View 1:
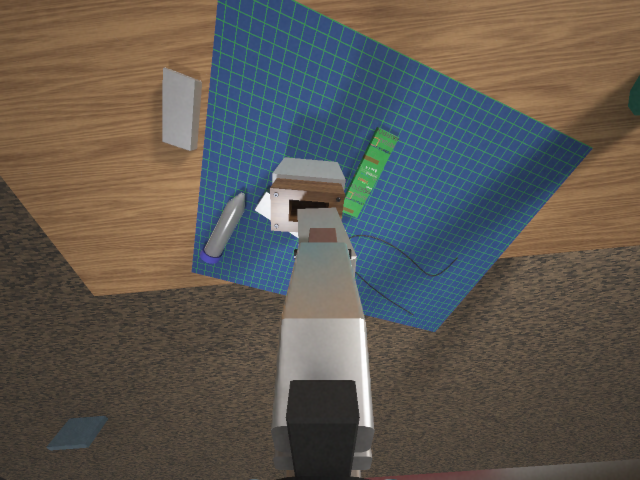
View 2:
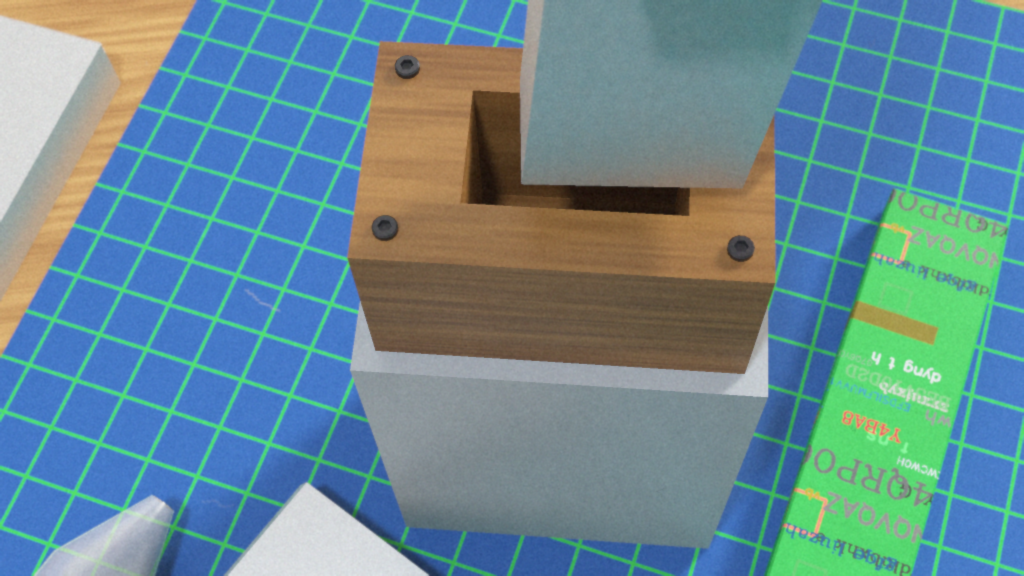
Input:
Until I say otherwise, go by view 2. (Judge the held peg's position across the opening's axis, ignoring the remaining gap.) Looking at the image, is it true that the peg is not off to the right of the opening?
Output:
No

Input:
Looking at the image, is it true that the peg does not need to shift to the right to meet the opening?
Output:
Yes

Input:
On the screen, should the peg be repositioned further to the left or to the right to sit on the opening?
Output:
It should be repositioned further to the left.

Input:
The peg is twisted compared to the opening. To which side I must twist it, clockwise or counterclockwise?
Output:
Clockwise

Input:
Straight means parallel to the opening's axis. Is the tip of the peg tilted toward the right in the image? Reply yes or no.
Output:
no

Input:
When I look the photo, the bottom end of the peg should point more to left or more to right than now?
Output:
right

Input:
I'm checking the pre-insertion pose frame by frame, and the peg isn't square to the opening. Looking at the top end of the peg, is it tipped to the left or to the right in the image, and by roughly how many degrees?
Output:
To the right, about 5°

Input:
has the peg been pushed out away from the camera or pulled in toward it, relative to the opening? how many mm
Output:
pulled in toward the camera, 2 mm

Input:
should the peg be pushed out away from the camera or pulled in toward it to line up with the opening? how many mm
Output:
pushed out away from the camera, 2 mm
